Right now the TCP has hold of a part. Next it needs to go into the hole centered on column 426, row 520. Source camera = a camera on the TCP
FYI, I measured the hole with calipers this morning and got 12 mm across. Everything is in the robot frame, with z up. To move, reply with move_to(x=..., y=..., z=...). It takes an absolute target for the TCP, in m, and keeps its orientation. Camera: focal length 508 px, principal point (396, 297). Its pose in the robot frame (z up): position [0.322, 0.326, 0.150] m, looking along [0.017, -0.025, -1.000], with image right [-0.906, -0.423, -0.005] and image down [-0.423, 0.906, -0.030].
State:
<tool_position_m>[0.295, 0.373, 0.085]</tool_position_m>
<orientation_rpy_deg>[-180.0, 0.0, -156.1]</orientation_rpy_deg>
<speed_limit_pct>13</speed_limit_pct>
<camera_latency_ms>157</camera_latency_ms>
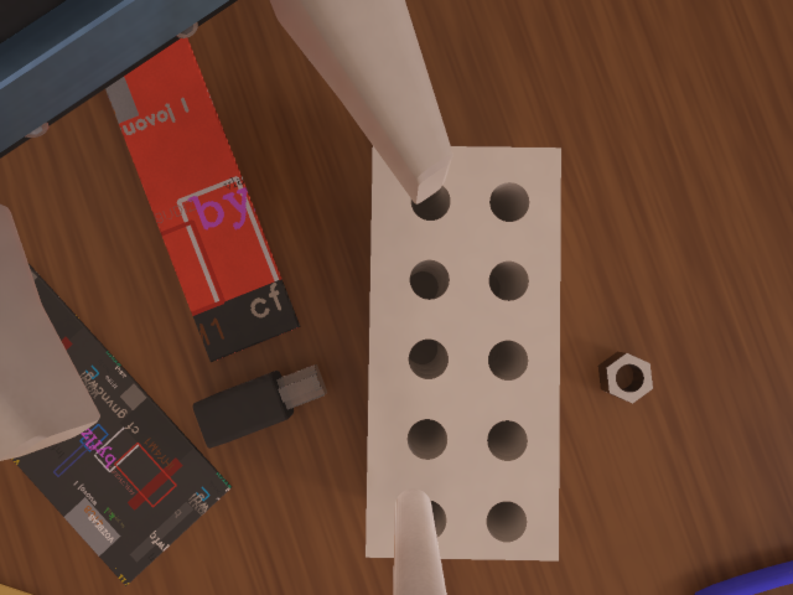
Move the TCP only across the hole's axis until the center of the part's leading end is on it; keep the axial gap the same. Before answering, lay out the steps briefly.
Now at [0.295, 0.373, 0.085]
Move by [-0.007, 0.005, 0.000]
x: 0.295 - 0.007 = 0.288
y: 0.373 + 0.005 = 0.378
z: 0.085 + 0.000 = 0.085
Answer: move_to(x=0.288, y=0.378, z=0.085)
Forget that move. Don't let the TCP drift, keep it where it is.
move_to(x=0.295, y=0.373, z=0.085)
